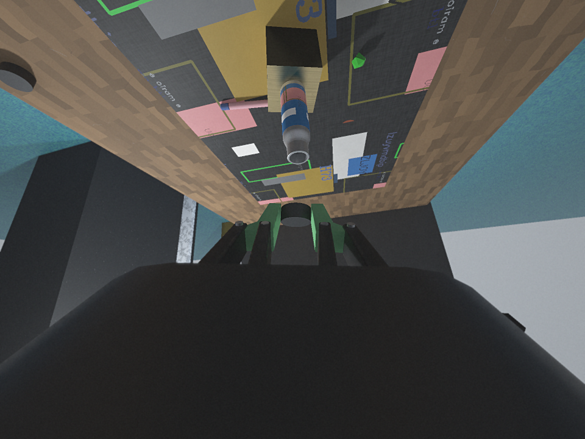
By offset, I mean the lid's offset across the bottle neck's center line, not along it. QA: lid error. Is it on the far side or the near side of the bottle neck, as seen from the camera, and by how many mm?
Far side, 7.0 mm
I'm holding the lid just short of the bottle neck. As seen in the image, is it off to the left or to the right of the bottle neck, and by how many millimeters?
To the left, 5.3 mm
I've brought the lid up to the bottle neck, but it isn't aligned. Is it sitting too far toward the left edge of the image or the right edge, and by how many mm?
The left edge, 5.3 mm
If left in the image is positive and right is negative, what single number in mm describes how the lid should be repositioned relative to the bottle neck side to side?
-5.3 mm
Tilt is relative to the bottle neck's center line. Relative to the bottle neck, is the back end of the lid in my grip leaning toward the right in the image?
No
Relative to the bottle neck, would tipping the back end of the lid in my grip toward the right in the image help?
Yes
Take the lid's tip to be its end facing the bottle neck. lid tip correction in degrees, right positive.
-4.9
